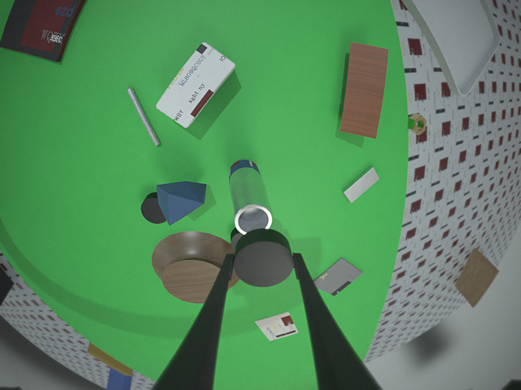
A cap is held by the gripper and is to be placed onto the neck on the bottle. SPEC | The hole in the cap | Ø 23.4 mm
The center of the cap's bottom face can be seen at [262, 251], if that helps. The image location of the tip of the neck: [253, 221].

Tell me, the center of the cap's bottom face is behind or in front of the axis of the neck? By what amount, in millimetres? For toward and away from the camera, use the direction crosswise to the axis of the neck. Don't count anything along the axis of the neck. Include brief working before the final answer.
Leading end at [262, 251], neck at [253, 221]
Gap along the axis ≈ 23.3 mm
Pushed straight on, it lands at [256, 224]
Its miss has a component of 4.0 px away from the viewer
Scale that way ≈ 1.41 px/mm
Offset = 4.0 / 1.41 = 2.8 mm
So: 2.8 mm behind
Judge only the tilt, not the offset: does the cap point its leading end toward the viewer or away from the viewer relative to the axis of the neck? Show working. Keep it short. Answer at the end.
Leading end at [262, 251]
10 mm back along its center line: [263, 264]
If it were straight, that would be at [266, 265]
The difference has a component of 1.7 px toward the viewer
At about 1.48 px/mm, that's 1.7 / 1.48 = 1.1 mm
Its tail end leans asin(1.1 / 10) = 6° that way, so its leading end points away from the viewer
So: Away
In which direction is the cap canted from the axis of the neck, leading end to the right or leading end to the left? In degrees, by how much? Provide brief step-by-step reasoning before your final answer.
Leading end at [262, 251]
10 mm back along its center line: [263, 264]
If it were straight, that would be at [266, 265]
The difference has a component of 1.8 px to the left
At about 2.18 px/mm, that's 1.8 / 2.18 = 0.8 mm
Its tail end leans asin(0.8 / 10) = 5° that way, so its leading end points to the right
So: 5 deg right
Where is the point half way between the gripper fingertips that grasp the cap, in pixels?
[263, 257]
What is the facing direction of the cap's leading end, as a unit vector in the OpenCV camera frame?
[-0.05, -0.38, 0.93]
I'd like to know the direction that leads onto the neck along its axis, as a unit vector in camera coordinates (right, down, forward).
[-0.15, -0.46, 0.87]
